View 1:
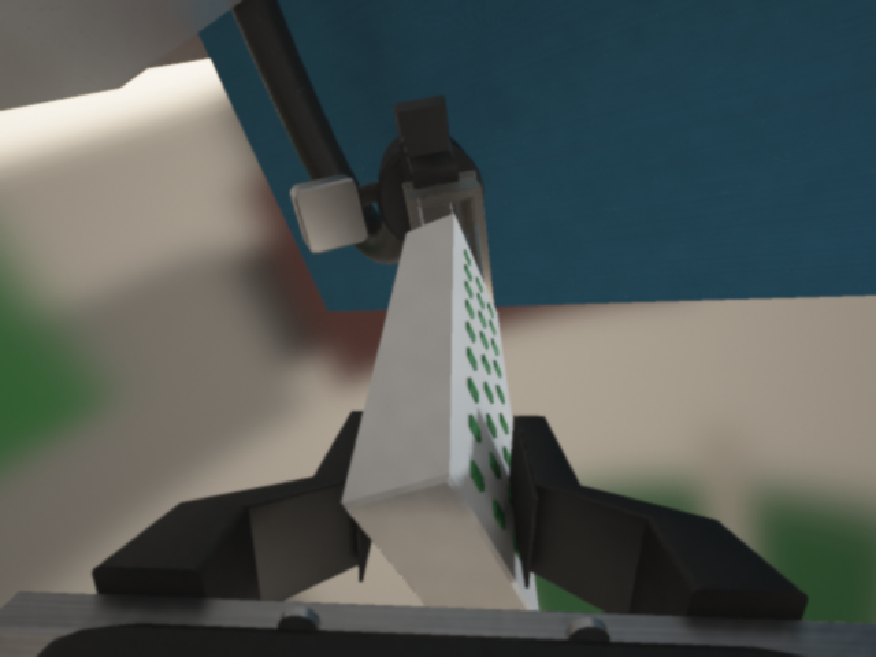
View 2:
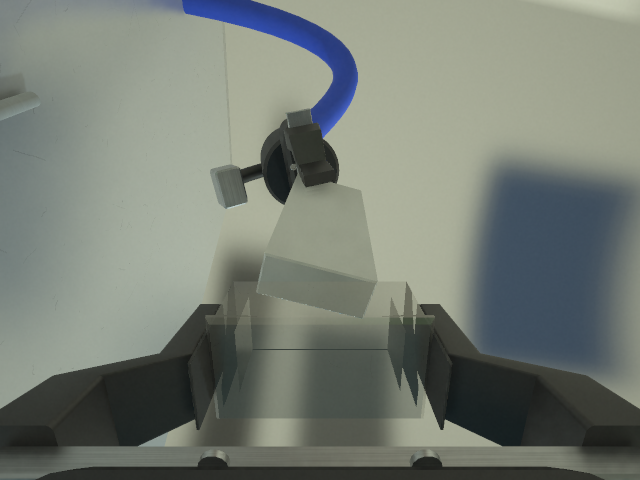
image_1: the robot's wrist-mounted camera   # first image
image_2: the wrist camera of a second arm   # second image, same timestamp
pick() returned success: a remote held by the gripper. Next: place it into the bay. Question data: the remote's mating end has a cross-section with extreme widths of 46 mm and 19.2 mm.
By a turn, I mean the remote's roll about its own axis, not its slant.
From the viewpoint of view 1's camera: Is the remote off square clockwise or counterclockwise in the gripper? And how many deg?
counterclockwise, 24°
